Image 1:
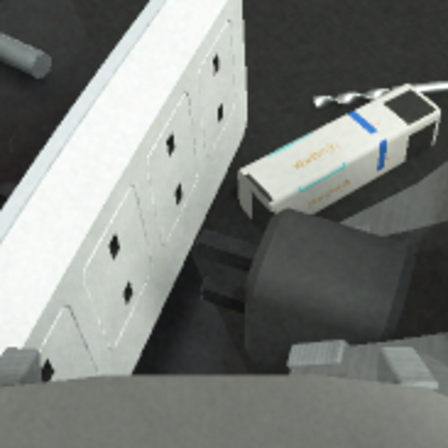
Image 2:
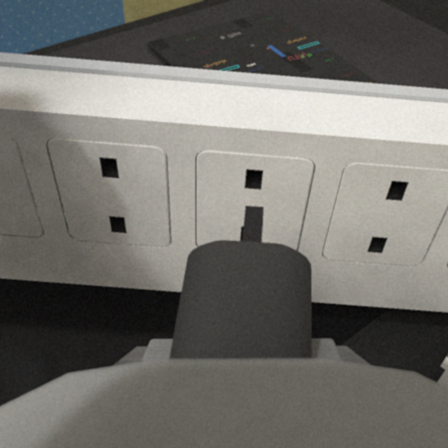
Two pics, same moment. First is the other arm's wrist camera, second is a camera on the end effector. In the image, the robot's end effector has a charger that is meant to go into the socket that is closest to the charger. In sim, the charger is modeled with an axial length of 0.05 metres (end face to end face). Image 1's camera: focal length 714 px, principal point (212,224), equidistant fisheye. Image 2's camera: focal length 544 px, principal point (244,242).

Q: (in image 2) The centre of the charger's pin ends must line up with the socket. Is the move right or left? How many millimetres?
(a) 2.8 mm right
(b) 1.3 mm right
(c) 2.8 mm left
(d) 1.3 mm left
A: d
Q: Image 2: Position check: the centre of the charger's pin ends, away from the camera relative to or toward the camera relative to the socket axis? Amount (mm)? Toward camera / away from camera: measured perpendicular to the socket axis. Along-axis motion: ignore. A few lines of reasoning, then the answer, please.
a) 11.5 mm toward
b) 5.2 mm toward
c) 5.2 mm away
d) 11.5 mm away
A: Image 2: leading end at (254,244), socket at (250,208)
Image 1: leading end at (201,265), socket at (121,271)
Let g be the gap along the axis, d the offset away from image 2's camera, and s the offset to the right in image 2
s ≈ 1.3 mm
In image 2 it looks 8.6 mm out along the axis: 0.69 g + 0.72 d = 8.6
In image 1 it looks 19.2 mm out along the axis: 0.93 g + 0.33 d + 0.18 s = 19.2
Solving: g = 24.5 mm, d = -11.5 mm
Final answer: a
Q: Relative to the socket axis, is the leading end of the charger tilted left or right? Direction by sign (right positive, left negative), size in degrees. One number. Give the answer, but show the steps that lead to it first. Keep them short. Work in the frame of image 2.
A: Leading end at (254,244)
20 mm back along its center line: (247,316)
If it were straight, that would be at (250,312)
The difference has a component of 2.8 px left
At about 4.6 px/mm, that's 2.8 / 4.6 = 0.6 mm
Its rear end leans asin(0.6 / 20) = 2° that way, so its leading end points right
Final answer: 2
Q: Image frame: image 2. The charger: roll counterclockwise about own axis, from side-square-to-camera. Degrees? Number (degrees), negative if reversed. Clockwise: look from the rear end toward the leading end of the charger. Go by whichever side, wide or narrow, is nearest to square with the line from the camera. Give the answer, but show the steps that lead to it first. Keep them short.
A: Across its leading end, its midline runs from (245,244) to (262,245)
Square to the camera, that would run from (245,243) to (262,245)
So it's rolled about 2° counterclockwise
Final answer: 2
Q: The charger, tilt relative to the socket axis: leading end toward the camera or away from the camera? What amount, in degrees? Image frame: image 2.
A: Toward, 4°
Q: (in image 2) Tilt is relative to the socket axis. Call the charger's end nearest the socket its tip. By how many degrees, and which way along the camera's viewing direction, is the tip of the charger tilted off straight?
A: 4° toward the camera
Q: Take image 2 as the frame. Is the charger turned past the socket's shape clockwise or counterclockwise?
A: counterclockwise
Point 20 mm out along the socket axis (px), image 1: (189,289)
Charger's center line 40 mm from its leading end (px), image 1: (353,315)
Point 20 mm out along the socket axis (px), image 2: (247,261)
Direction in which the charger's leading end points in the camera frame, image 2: [0.08, -0.78, 0.62]
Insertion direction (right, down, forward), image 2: [0.05, -0.73, 0.68]
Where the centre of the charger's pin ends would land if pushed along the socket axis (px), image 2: (257,178)
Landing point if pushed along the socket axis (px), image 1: (115,243)
